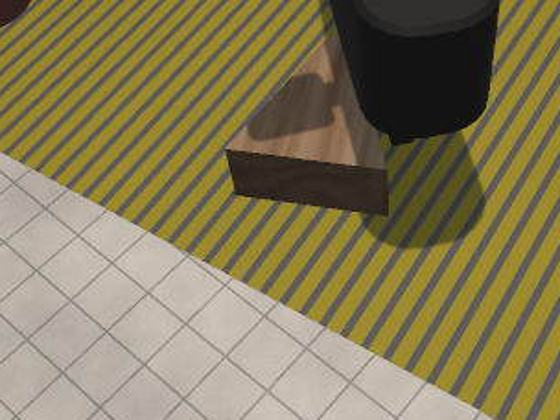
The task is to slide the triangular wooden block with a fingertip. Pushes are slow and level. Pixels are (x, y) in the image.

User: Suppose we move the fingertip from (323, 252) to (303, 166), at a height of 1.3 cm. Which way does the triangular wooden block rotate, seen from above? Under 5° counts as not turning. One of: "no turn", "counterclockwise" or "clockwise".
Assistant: clockwise
